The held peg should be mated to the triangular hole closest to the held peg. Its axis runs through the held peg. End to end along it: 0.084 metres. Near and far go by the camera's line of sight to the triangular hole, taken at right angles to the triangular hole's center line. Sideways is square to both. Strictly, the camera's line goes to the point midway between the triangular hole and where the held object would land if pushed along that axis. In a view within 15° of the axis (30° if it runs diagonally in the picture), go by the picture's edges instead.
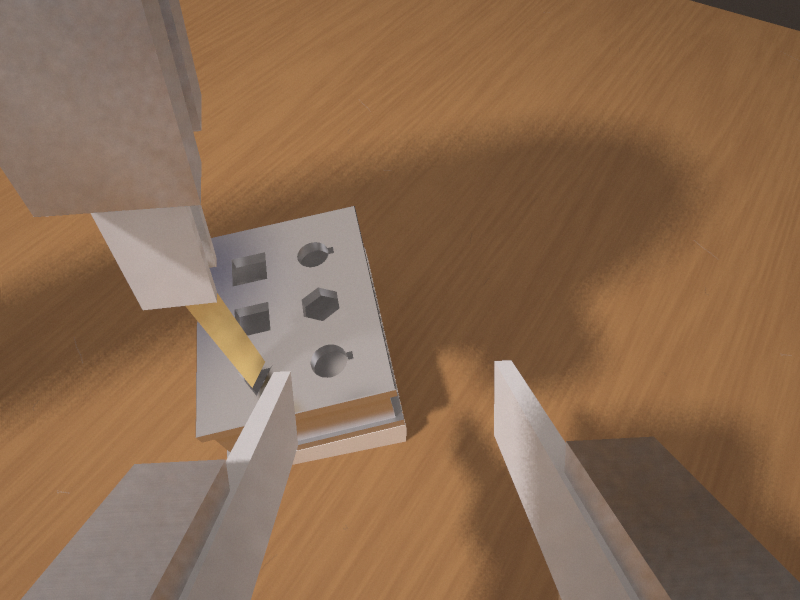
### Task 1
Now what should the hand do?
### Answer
It's lined up and straight, so guide it straight in.
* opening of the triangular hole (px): (255, 378)
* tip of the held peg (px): (251, 372)
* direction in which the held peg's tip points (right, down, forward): [0.10, 0.54, 0.83]
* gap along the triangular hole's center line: 5.3 mm
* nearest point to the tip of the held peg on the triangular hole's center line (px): (251, 372)
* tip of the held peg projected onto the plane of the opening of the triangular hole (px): (255, 377)
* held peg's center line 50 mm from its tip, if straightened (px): (202, 309)
